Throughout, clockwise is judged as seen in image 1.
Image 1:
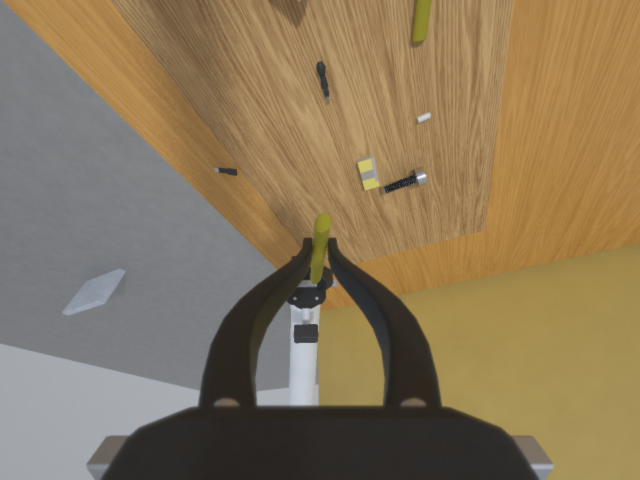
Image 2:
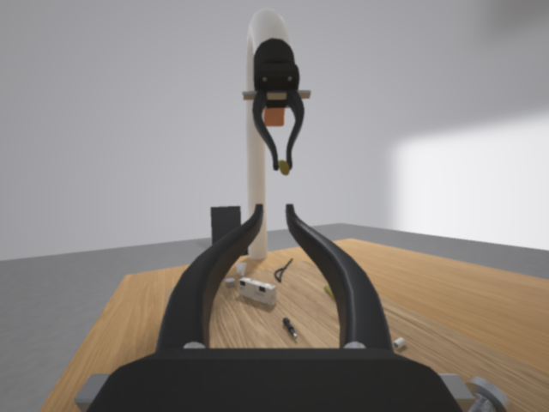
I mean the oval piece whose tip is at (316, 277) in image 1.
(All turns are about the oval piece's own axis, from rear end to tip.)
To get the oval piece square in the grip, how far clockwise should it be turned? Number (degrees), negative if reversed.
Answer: -20
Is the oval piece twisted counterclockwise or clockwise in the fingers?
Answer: Clockwise
